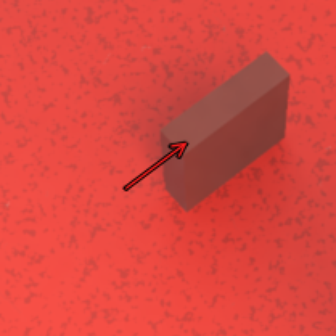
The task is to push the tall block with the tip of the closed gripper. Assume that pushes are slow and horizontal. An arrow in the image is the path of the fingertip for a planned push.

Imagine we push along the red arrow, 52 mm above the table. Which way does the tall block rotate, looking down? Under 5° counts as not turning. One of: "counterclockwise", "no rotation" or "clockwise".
no rotation
